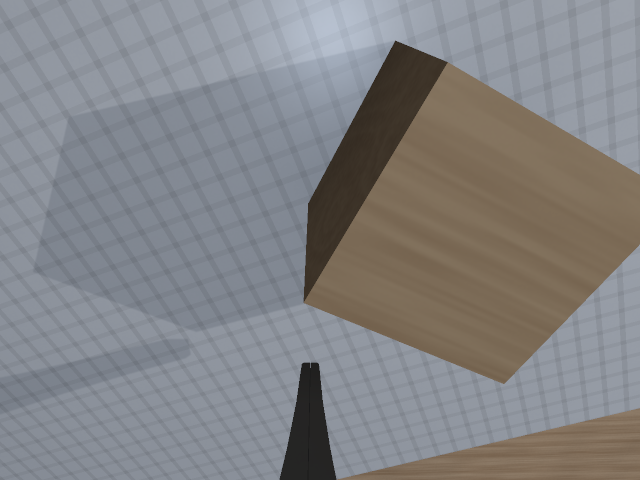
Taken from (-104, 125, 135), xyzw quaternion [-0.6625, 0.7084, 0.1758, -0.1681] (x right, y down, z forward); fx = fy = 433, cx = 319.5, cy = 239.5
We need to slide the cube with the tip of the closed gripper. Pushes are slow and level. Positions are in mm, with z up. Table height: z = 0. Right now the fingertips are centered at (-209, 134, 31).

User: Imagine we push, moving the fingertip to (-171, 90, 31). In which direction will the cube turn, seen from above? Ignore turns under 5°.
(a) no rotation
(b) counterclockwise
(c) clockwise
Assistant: b

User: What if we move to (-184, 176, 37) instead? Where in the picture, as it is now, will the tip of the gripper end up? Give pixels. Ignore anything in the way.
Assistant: (160, 332)
